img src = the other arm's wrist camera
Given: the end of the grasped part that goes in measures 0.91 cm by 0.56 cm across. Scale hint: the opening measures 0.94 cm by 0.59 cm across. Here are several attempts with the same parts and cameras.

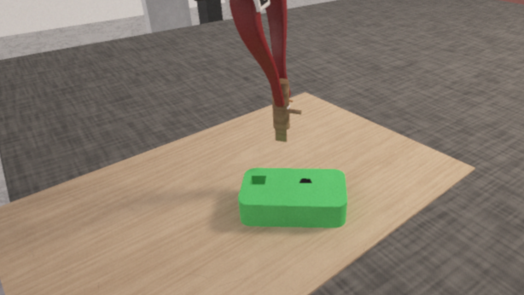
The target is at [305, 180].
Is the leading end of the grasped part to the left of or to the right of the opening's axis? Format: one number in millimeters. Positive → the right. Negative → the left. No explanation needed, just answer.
-17.0
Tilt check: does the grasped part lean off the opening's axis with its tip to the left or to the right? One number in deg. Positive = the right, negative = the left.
0
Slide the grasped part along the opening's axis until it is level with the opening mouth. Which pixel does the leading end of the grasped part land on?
[282, 162]
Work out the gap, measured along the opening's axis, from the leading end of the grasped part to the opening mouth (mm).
21.2

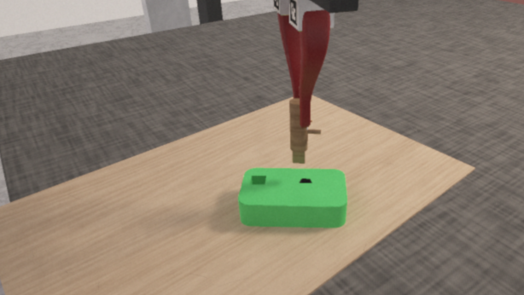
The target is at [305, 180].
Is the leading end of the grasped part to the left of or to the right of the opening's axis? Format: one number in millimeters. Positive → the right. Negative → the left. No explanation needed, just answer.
-4.6
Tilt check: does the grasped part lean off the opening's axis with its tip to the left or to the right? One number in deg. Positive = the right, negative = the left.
0
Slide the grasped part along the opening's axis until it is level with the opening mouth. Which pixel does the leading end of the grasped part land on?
[299, 178]
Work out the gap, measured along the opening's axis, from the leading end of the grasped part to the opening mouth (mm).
15.6

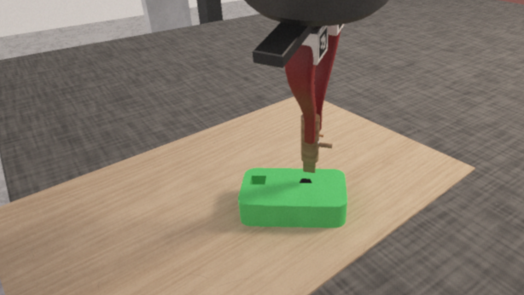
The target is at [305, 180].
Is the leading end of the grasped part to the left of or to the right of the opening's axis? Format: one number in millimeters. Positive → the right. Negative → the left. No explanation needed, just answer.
2.9
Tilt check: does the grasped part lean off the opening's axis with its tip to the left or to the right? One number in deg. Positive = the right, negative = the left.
0
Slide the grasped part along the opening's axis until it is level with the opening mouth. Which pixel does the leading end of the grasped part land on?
[309, 181]
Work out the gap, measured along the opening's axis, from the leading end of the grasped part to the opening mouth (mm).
9.9

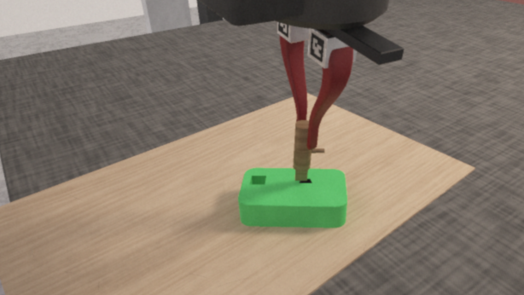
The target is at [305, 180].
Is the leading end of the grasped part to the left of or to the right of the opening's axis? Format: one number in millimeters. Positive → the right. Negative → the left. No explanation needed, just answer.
-3.6
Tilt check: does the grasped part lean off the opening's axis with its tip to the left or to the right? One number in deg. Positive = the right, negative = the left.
-4
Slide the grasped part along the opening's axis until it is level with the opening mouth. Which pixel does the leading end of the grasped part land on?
[300, 181]
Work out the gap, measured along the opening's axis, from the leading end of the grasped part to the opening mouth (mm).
3.3

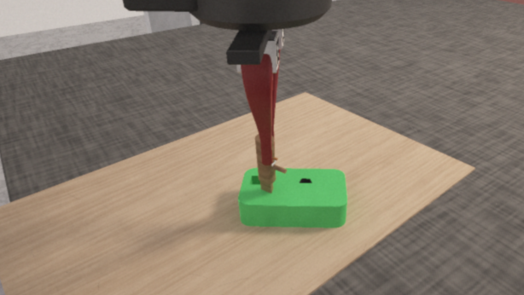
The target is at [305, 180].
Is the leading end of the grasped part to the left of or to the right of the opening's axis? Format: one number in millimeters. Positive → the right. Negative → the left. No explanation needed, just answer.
-27.4
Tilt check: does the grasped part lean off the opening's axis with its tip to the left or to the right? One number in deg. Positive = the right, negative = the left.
0
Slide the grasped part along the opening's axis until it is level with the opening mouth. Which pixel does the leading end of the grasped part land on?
[268, 190]
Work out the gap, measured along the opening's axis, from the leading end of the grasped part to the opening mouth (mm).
0.9

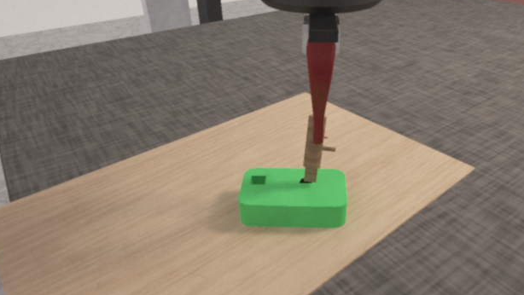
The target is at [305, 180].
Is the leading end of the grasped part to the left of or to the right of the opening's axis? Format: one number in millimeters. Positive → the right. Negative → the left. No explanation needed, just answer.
3.1
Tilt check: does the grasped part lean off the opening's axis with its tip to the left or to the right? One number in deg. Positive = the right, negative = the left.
-6
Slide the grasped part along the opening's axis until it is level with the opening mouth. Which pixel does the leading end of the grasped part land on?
[309, 184]
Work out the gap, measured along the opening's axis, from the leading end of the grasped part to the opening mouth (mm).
3.8

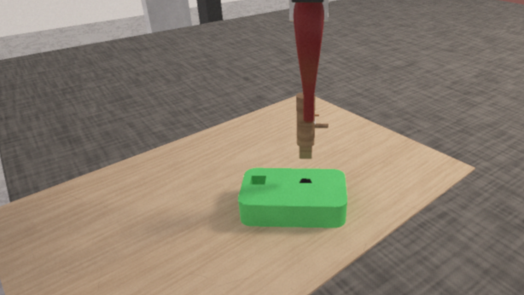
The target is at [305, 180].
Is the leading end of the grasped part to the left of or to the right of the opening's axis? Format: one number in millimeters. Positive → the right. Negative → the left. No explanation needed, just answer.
0.0
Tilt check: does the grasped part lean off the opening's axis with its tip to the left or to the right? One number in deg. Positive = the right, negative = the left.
0
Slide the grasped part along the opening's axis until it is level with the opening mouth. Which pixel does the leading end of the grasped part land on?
[305, 180]
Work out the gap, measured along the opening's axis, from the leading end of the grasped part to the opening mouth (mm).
21.0

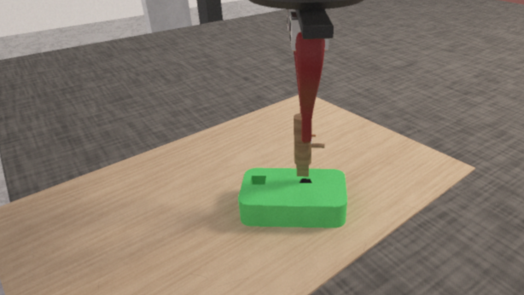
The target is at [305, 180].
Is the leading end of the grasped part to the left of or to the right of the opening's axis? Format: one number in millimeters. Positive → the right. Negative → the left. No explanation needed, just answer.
-2.0
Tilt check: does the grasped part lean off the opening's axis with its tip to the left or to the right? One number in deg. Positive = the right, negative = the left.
0
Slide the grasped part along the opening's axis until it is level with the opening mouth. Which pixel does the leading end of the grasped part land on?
[302, 180]
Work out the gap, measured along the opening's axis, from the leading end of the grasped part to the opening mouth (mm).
5.4
